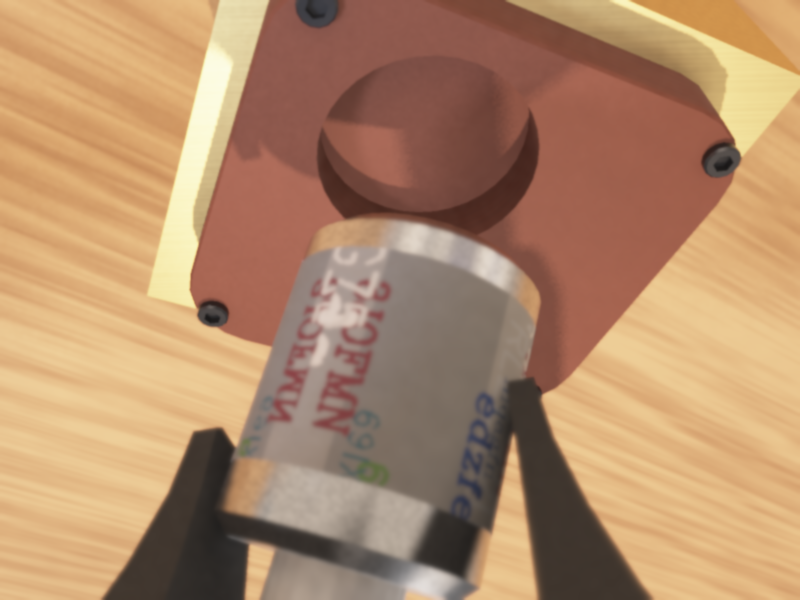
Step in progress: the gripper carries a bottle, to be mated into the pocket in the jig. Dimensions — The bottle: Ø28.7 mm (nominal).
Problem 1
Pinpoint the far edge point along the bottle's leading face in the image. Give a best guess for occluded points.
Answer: (441, 309)

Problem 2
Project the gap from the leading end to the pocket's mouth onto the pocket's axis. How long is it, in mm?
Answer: 23 mm

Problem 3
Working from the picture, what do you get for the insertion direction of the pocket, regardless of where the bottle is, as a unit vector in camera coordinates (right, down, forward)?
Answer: [-0.02, -0.68, 0.73]

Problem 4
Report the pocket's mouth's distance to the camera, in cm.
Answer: 10.8 cm

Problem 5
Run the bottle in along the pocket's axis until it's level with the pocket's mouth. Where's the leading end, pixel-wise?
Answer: (416, 165)

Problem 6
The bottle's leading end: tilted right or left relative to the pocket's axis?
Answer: right

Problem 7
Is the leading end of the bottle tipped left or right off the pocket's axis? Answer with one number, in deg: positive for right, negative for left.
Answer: 19.0

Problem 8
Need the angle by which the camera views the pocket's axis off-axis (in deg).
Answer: 32.9°

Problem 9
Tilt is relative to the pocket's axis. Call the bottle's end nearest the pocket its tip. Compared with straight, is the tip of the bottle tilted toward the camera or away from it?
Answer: The tip is tilted 22.5° toward the camera.

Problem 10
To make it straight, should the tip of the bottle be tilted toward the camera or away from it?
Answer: The tip should be tilted 22.5° away from the camera.

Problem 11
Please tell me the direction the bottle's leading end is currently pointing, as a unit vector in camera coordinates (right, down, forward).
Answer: [0.27, -0.89, 0.37]

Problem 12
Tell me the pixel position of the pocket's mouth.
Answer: (427, 161)

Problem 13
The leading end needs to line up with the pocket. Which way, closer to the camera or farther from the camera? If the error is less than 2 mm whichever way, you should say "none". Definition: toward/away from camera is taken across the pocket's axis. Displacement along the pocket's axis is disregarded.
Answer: none

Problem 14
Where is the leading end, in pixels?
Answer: (425, 267)

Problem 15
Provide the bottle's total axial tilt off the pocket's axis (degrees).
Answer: 29.1°
